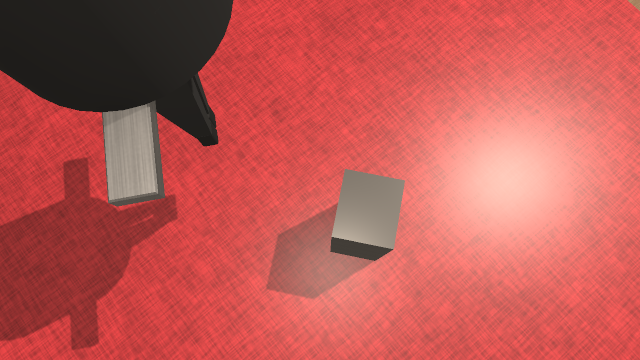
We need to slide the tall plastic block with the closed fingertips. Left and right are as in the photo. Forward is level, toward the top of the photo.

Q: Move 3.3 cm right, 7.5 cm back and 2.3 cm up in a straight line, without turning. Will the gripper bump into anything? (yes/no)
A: no
